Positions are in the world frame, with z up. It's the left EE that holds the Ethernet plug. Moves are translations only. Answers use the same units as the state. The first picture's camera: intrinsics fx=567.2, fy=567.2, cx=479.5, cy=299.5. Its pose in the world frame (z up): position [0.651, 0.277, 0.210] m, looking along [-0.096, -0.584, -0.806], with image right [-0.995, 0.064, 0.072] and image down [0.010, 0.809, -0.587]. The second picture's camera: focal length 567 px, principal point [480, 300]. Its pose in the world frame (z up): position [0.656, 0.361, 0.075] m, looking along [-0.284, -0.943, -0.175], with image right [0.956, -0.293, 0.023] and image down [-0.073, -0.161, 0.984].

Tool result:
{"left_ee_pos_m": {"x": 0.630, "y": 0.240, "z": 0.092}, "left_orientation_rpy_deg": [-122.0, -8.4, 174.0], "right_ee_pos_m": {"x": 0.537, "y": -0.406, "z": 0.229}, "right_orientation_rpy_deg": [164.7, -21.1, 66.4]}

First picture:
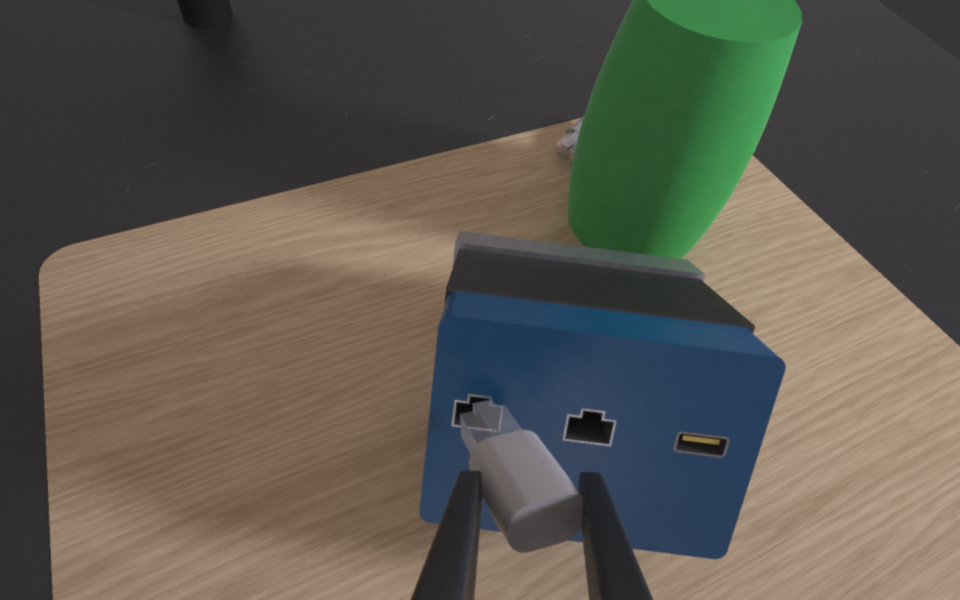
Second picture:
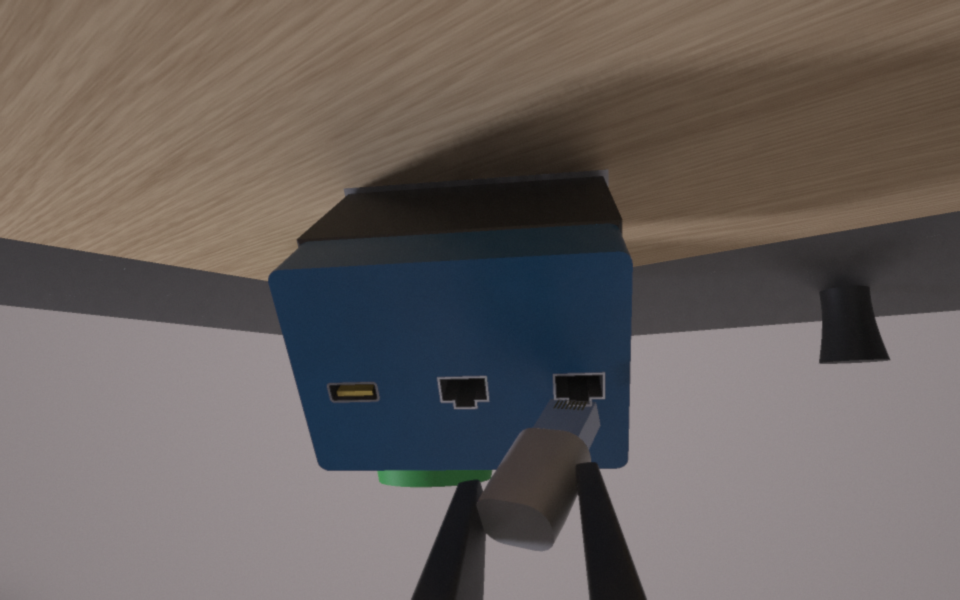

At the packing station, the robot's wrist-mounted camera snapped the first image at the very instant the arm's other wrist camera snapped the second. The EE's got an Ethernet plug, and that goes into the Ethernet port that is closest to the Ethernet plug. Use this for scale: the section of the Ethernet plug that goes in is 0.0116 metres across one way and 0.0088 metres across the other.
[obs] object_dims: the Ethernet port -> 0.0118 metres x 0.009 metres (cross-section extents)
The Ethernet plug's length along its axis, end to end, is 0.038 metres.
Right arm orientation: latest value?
[164.7, -21.1, 66.4]

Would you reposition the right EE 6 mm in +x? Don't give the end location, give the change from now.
{"x": 0.006, "y": 0.000, "z": 0.000}

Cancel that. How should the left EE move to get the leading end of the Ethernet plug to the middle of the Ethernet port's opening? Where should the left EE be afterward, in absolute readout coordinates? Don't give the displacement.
{"x": 0.631, "y": 0.236, "z": 0.086}
